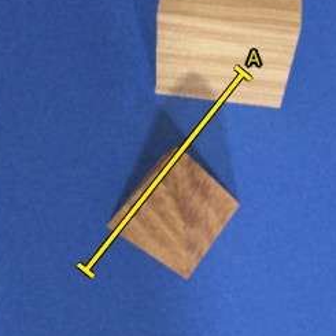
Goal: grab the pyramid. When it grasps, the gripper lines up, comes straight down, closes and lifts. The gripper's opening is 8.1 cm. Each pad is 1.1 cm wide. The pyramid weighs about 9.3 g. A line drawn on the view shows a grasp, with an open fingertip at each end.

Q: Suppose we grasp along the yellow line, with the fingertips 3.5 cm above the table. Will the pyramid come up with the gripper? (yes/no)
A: yes
